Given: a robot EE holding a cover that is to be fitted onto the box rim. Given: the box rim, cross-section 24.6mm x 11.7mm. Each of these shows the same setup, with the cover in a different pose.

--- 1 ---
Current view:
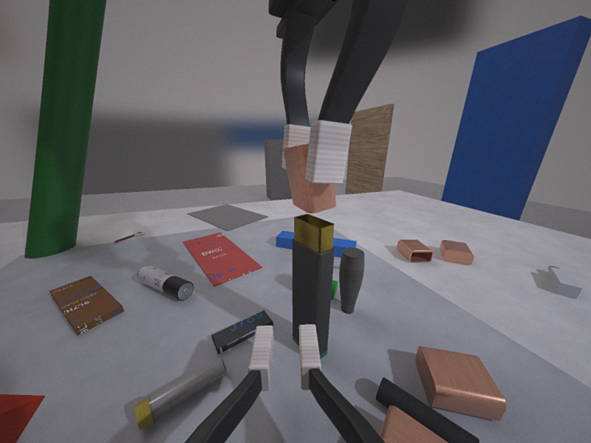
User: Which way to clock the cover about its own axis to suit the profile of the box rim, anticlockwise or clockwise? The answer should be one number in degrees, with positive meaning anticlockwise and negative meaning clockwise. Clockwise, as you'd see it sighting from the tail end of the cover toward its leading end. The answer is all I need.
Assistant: 19

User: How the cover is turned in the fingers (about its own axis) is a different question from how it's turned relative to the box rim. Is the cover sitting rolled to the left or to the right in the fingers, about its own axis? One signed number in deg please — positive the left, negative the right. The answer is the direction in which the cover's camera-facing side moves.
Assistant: -1

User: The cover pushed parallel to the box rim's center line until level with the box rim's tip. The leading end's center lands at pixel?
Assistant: [312, 220]

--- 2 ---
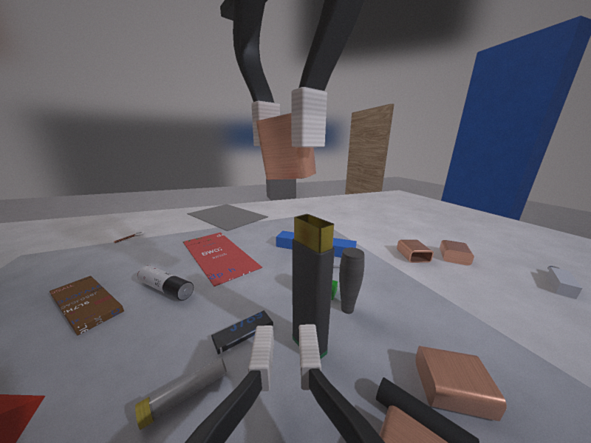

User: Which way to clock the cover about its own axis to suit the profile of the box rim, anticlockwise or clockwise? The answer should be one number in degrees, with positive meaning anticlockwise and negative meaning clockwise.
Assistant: -20

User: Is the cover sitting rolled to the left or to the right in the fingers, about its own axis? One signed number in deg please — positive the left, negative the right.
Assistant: -21

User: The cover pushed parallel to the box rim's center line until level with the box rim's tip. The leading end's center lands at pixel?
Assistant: [291, 213]

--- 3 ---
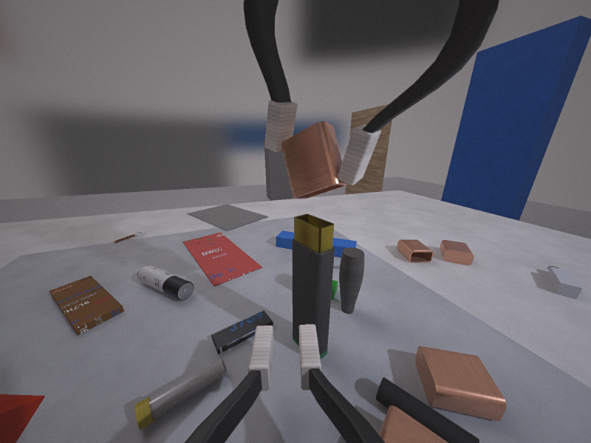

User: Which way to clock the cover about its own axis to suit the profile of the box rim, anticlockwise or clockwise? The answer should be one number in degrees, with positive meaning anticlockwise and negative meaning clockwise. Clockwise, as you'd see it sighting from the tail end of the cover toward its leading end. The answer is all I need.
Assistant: -20

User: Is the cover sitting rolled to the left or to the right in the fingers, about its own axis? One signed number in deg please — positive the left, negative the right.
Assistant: 9

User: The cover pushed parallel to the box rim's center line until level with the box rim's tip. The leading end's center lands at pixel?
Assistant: [318, 219]

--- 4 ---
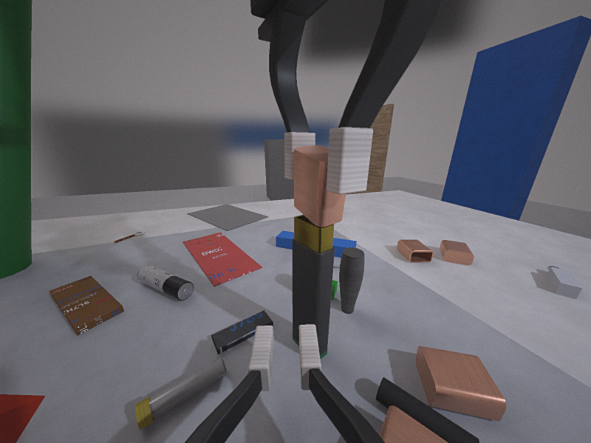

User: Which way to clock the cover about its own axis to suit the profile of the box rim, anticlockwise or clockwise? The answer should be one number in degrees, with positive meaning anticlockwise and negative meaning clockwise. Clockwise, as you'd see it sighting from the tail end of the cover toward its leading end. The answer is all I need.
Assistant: 9

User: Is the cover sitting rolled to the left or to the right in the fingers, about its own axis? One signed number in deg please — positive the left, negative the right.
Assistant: 0

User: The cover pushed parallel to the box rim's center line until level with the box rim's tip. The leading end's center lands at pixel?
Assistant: [316, 222]

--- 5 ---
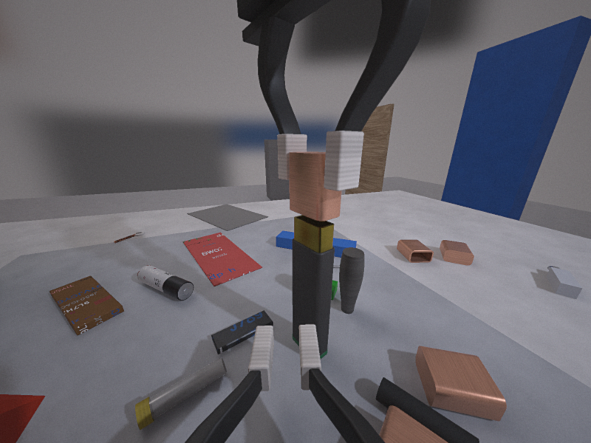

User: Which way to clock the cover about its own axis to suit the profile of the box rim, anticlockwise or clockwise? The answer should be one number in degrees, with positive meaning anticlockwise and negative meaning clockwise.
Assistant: 0

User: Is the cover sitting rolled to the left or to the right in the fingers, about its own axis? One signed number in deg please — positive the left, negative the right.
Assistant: 0

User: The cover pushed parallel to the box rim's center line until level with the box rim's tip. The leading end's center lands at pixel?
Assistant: [313, 220]

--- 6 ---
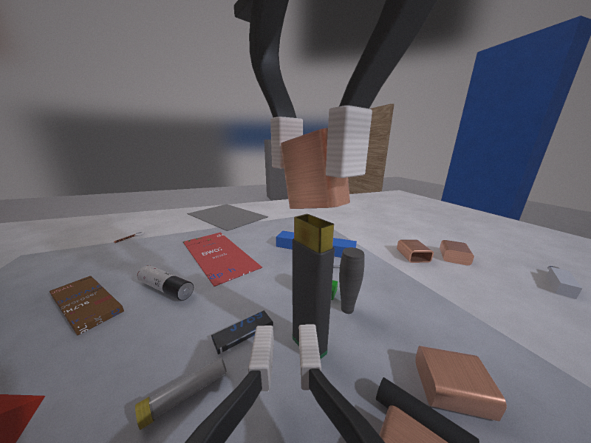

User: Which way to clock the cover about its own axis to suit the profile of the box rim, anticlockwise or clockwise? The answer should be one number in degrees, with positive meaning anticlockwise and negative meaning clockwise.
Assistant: -10

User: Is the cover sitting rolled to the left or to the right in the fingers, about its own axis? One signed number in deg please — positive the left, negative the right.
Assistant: -10

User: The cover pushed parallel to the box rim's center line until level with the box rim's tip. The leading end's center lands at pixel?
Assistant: [317, 229]

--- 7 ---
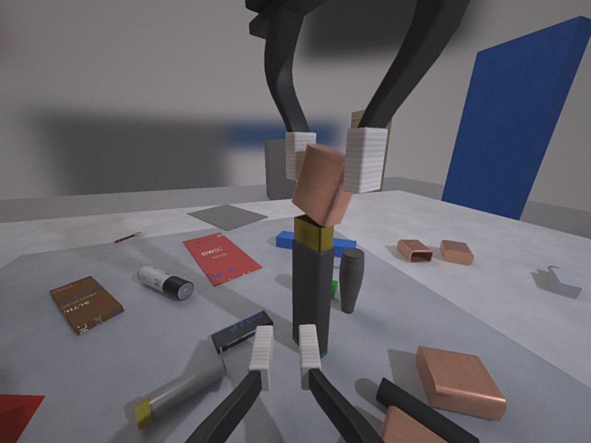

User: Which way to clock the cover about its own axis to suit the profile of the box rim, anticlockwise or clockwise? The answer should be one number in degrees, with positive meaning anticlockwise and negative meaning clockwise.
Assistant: -2

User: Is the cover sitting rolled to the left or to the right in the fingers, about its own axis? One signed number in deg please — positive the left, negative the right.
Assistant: -3

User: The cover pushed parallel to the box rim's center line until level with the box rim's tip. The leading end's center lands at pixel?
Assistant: [315, 221]

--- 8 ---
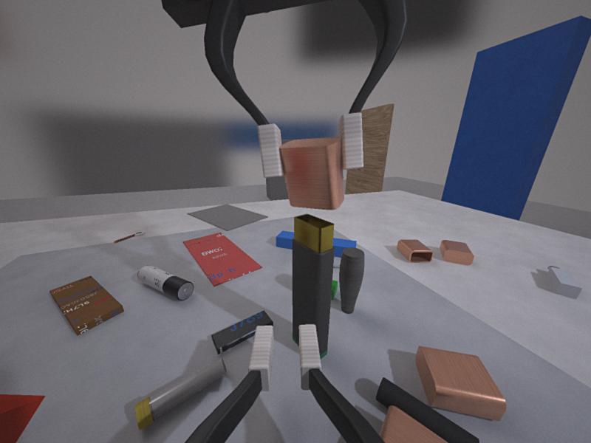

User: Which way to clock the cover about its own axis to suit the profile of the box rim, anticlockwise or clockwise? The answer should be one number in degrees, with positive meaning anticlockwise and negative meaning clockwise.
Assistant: -24

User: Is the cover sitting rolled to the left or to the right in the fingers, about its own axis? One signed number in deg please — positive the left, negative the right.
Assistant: 24

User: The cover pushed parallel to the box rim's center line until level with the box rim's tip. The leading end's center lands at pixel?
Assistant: [316, 219]
